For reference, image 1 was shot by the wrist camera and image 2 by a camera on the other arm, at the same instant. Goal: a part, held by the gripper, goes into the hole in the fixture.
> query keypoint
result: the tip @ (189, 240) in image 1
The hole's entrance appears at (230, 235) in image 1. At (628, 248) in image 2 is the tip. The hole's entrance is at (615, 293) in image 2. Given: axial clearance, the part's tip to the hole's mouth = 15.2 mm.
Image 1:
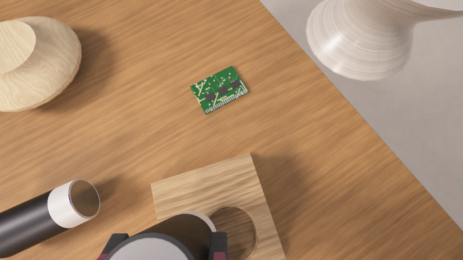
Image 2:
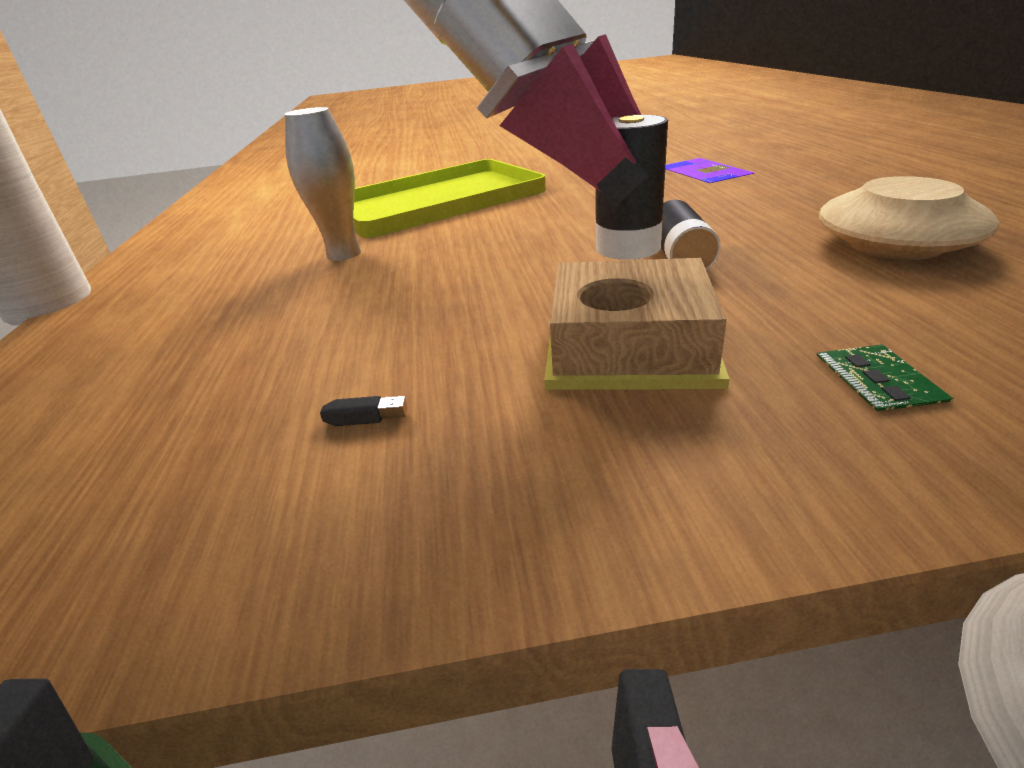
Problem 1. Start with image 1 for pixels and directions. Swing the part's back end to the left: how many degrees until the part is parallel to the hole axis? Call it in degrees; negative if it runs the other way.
0
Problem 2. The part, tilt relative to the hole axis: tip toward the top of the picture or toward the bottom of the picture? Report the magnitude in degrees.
0°
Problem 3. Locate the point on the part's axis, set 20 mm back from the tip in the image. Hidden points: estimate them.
(180, 251)
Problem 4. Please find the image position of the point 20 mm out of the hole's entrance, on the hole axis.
(229, 243)
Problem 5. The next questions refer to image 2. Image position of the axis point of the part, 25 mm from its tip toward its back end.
(629, 199)
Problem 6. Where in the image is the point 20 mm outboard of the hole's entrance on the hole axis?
(615, 255)
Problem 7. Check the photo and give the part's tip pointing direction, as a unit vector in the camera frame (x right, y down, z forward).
[0.09, 0.83, 0.55]
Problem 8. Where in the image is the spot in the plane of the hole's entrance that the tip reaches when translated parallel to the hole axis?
(627, 275)
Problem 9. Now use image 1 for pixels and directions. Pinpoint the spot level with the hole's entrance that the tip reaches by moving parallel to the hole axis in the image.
(194, 234)
